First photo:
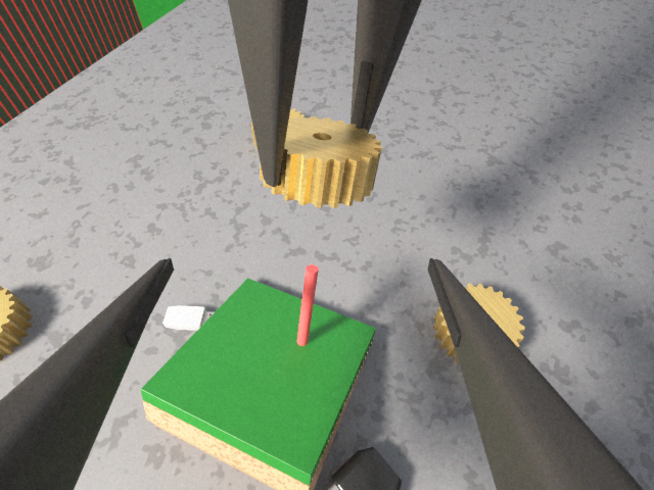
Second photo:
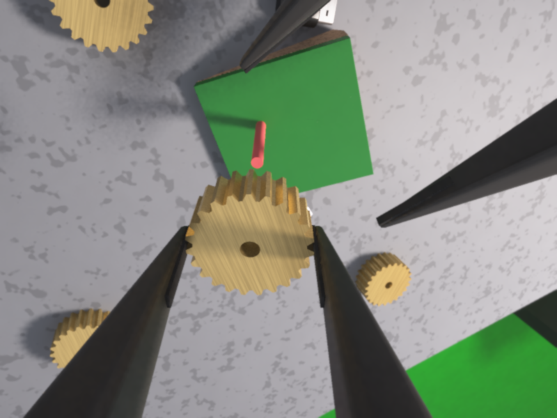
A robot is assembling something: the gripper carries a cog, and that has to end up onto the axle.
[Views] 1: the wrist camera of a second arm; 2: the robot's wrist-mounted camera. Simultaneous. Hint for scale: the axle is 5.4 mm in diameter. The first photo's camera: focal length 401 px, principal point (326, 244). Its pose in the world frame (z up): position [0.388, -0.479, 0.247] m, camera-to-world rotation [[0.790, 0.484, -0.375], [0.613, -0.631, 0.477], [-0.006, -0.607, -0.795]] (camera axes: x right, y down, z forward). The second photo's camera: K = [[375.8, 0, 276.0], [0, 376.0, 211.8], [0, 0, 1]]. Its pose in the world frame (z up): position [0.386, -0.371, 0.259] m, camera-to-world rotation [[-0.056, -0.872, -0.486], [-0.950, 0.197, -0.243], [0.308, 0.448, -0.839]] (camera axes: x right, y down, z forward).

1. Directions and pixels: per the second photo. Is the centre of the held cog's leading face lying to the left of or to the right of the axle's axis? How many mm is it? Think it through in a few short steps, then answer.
Leading end at (252, 221), axle at (257, 162)
Gap along the axis ≈ 40.9 mm
Pushed straight on, it lands at (257, 169)
Its miss has a component of 0.9 px to the right
Scale that way ≈ 2.23 px/mm
Offset = 0.9 / 2.23 = 0.4 mm
Answer: 0.4 mm right
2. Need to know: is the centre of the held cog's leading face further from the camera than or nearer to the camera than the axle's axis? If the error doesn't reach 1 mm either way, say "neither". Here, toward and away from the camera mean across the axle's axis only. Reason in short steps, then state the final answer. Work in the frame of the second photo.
The second photo: leading end at (252, 221), axle at (257, 162)
The first photo: leading end at (316, 178), axle at (312, 268)
Let g be the gap along the axis, d the offset away from the second photo's camera, and s the offset to the right in the second photo
s ≈ 0.4 mm
In the second photo it looks 20.9 mm out along the axis: 0.44 g + 0.9 d = 20.9
In the first photo it looks 33.0 mm out along the axis: 0.78 g + 0.42 d - 0.46 s = 33.0
Solving: g = 40.8 mm, d = 3.3 mm
Answer: further
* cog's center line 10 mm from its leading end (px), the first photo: (320, 153)
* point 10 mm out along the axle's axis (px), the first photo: (314, 249)
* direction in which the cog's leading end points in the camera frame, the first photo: [-0.12, 0.81, 0.58]
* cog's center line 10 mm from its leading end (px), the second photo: (251, 237)
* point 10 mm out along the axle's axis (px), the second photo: (256, 173)
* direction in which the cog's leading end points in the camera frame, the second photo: [0.00, -0.55, 0.83]
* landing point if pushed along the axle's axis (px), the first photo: (306, 265)
